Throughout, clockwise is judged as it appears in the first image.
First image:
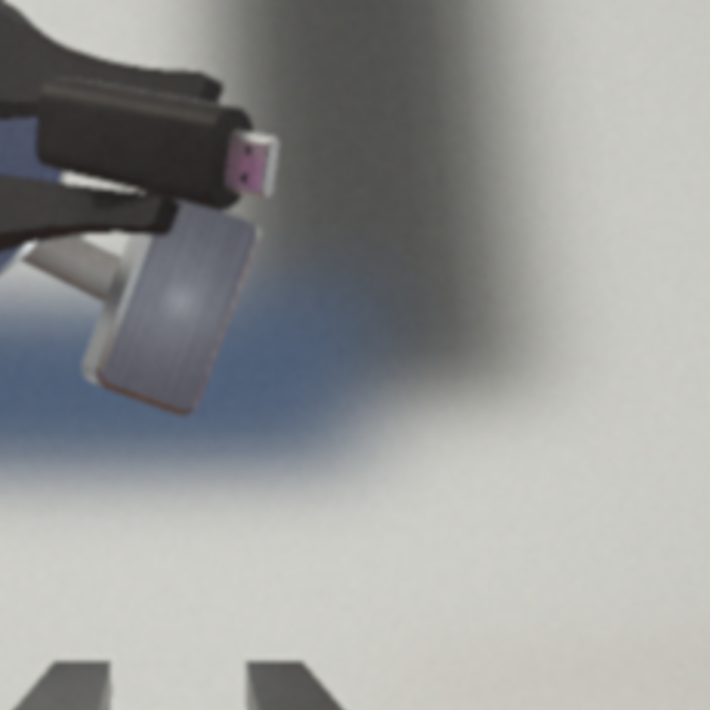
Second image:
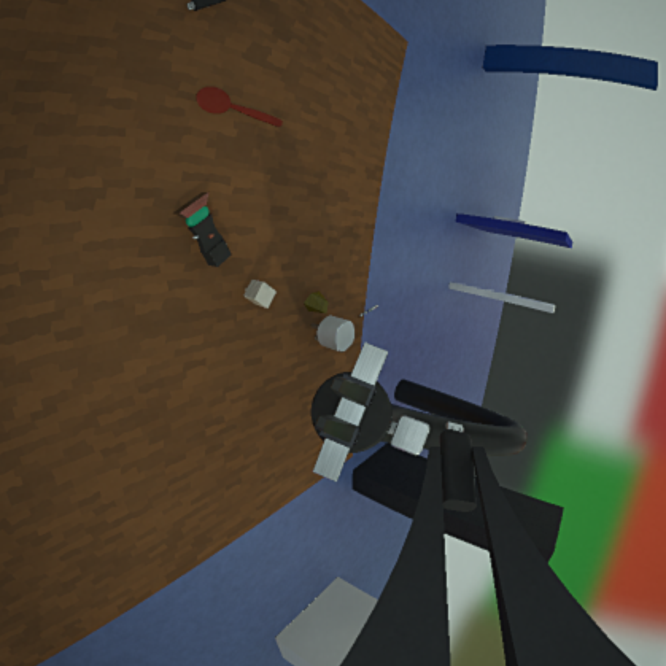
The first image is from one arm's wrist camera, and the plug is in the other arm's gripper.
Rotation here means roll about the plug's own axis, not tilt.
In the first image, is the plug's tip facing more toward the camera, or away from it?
toward

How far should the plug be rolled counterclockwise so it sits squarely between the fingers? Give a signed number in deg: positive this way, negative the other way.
-20
